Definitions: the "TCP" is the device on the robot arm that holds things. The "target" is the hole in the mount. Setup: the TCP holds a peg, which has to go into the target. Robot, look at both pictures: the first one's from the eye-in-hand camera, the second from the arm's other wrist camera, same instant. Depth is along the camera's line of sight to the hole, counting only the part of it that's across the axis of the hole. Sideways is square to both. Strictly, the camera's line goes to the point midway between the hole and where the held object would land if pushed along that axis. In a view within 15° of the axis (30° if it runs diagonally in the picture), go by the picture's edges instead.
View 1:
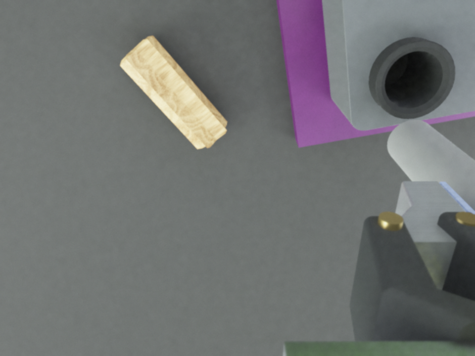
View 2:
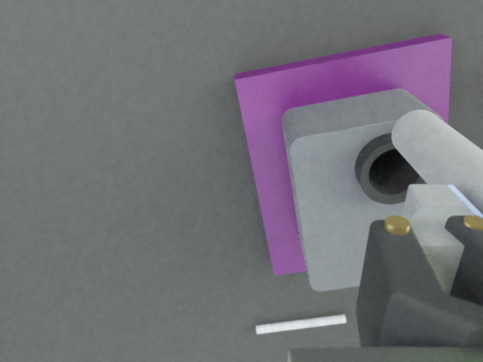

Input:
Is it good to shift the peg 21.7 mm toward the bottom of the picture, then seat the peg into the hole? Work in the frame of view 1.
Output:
No. That move goes the wrong way. Move the peg 21.7 mm toward the top of the picture. Then guide it straight in.
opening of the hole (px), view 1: [415, 81]
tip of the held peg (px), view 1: [410, 141]
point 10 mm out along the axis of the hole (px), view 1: [426, 87]
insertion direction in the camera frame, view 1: [0.00, -0.45, 0.89]
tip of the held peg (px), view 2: [415, 132]
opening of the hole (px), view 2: [396, 174]
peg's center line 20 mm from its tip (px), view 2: [438, 153]
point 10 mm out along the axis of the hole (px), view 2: [404, 185]
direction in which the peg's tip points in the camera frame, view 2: [-0.01, -0.47, 0.88]
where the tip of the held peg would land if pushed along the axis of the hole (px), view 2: [407, 125]
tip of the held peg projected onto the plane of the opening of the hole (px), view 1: [403, 134]
